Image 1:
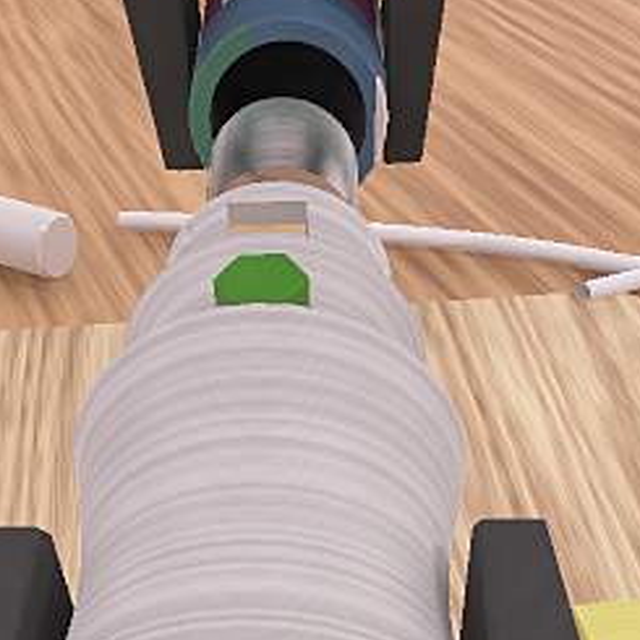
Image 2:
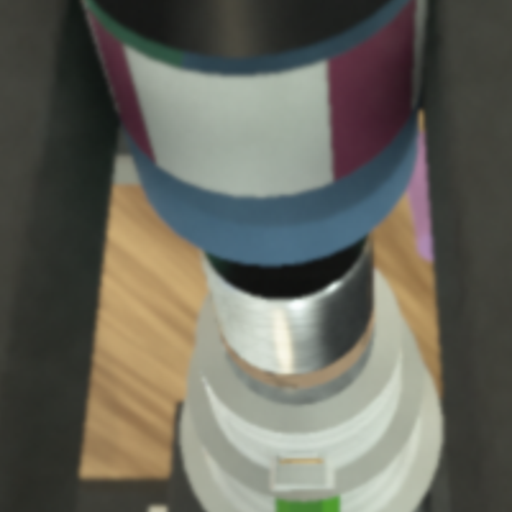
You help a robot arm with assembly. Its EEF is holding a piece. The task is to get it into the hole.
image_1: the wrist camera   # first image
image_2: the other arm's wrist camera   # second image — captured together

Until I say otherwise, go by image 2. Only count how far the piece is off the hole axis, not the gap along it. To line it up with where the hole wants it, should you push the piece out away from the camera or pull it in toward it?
Push out

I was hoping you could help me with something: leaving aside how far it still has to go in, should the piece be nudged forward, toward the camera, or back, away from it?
back
